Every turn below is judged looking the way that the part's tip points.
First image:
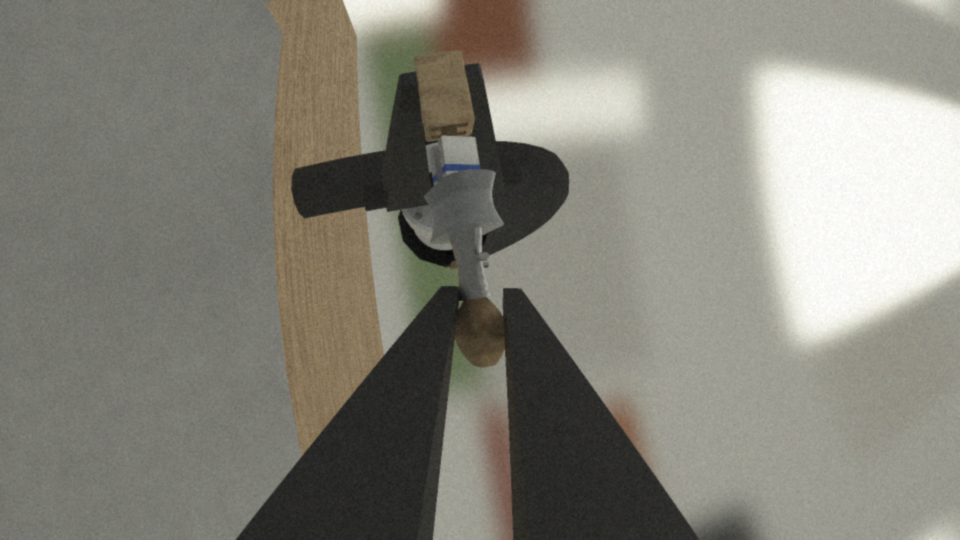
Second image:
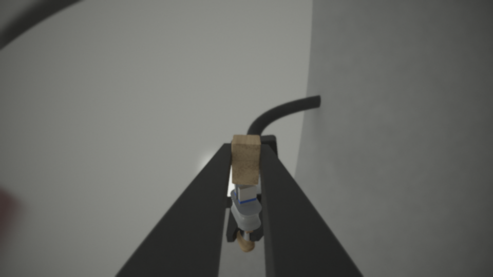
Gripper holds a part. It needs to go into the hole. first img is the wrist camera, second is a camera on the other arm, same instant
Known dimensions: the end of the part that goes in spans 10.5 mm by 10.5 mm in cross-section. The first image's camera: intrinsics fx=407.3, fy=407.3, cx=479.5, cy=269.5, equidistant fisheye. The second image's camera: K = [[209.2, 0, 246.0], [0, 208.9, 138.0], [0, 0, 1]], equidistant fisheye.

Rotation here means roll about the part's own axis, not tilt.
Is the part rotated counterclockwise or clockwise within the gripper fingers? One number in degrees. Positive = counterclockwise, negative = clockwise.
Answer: -26.0

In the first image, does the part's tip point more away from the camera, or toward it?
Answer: Away

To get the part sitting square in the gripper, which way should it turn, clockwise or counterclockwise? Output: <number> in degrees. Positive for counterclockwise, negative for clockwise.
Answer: +26.0

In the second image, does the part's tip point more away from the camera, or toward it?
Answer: Toward
